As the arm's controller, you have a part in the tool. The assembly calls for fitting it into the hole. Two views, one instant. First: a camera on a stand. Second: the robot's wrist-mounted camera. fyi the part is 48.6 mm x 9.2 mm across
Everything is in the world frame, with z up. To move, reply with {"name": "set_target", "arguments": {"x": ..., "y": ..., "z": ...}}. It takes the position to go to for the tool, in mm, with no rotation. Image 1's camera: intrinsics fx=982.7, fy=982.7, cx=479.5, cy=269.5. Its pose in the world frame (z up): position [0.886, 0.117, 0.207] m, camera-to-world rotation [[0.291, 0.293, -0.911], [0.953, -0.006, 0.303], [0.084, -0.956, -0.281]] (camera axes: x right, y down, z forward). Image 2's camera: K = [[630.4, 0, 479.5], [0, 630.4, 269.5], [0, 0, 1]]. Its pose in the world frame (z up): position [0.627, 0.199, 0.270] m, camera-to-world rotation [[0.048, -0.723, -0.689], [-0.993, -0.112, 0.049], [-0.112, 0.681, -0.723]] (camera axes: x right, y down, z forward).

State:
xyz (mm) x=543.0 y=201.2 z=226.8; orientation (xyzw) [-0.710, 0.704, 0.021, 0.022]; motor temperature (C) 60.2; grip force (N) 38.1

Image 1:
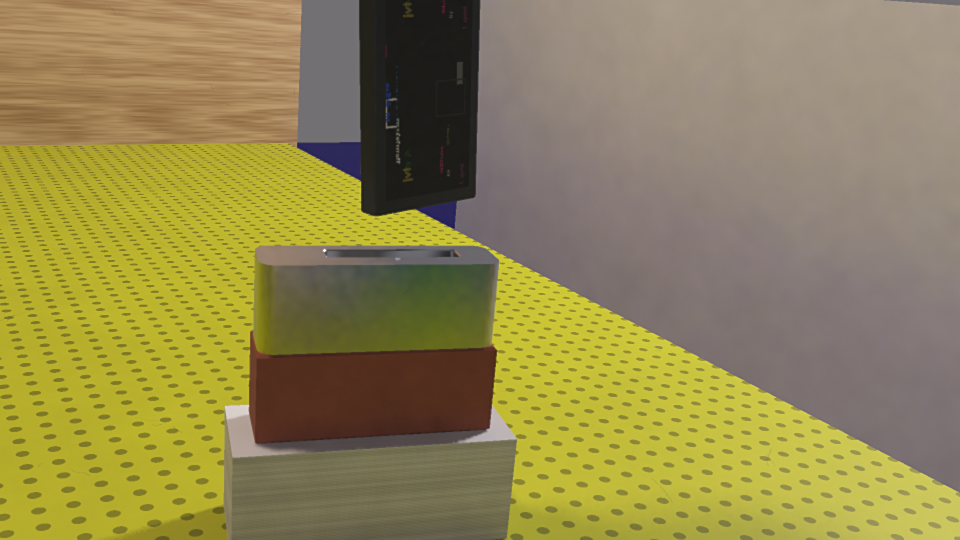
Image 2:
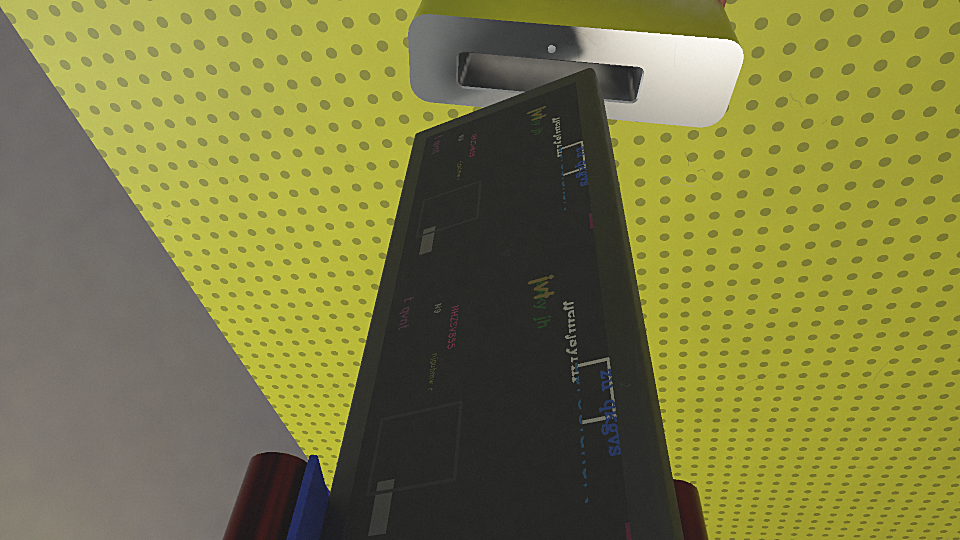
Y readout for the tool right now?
201.2 mm
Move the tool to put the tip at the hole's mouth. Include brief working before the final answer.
Now at x=543.0 y=201.2 z=226.8
Move by x=2.7 y=-9.9 z=-17.7
x: 543.0 + 2.7 = 545.7
y: 201.2 - 9.9 = 191.3
z: 226.8 - 17.7 = 209.1
So: {"name": "set_target", "arguments": {"x": 545.7, "y": 191.3, "z": 209.1}}
